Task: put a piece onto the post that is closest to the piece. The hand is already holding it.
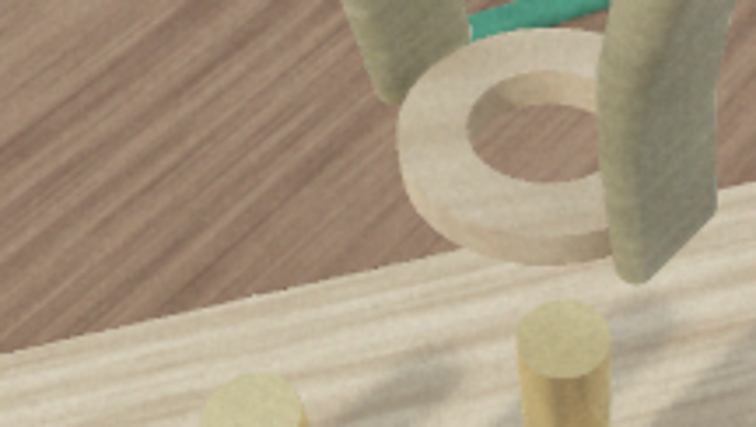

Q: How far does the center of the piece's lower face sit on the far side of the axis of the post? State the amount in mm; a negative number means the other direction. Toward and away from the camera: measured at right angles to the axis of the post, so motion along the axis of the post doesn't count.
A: 2.9

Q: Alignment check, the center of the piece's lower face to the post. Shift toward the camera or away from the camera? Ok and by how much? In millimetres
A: Toward, 2.9 mm

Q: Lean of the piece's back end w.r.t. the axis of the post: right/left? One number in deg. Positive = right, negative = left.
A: 1

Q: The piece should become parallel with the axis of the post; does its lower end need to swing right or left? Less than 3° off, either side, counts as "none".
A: none

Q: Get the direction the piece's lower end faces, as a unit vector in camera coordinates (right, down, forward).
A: [-0.01, 0.61, 0.79]

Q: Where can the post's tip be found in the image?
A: (563, 338)

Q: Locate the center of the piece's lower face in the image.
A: (549, 157)

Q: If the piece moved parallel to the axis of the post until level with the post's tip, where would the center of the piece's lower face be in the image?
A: (557, 316)

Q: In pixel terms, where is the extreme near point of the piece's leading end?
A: (554, 268)

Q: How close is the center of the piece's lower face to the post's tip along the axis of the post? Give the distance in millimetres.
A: 25.7 mm

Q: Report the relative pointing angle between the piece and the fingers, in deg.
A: 11°
